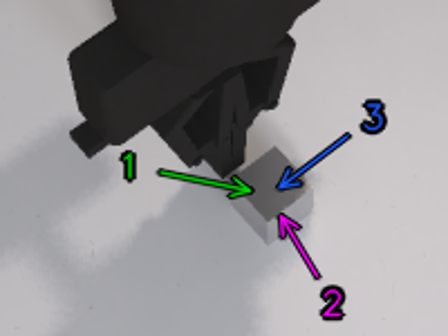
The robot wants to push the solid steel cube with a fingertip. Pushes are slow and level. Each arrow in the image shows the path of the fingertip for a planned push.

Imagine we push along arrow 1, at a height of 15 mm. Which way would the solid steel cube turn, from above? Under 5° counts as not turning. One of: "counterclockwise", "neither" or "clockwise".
counterclockwise
